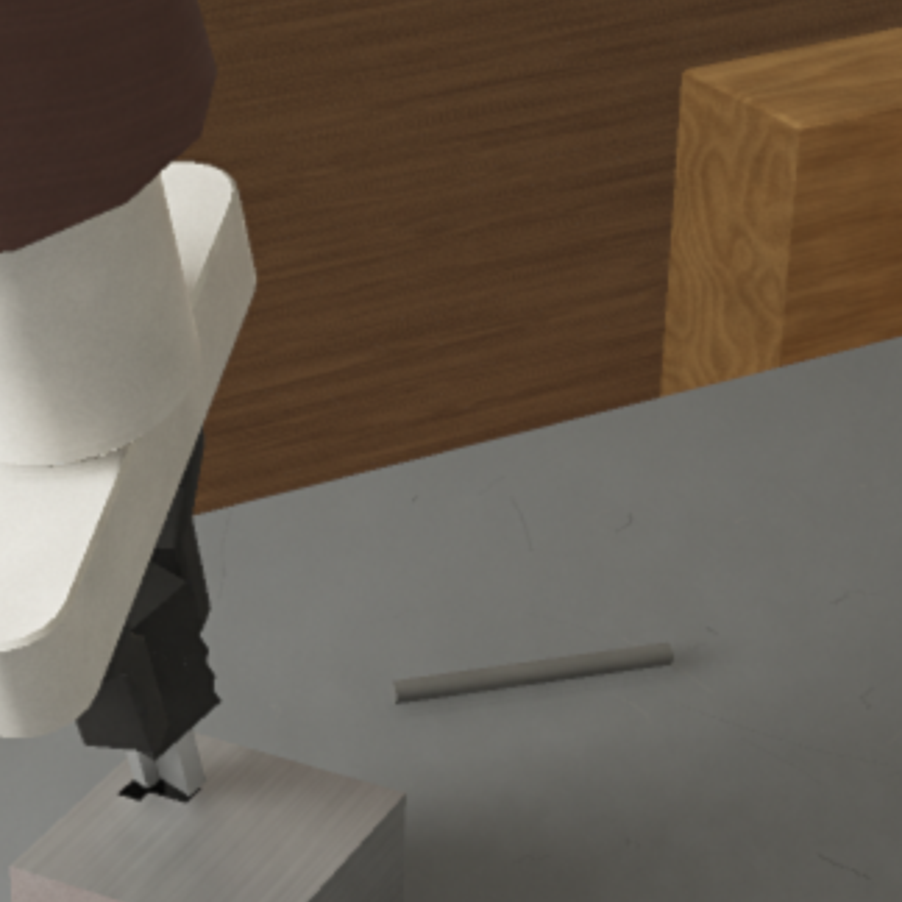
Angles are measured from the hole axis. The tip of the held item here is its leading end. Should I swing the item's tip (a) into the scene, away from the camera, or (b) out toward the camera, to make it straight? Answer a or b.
b
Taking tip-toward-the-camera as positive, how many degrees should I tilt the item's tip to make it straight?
16 degrees
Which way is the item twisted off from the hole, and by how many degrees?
Clockwise, 16°
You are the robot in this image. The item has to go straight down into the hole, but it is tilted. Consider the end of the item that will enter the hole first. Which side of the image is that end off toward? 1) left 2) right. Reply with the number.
2
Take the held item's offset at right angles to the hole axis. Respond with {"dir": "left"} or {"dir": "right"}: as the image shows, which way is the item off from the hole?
{"dir": "right"}
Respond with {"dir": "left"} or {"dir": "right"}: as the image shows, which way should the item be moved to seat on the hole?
{"dir": "left"}
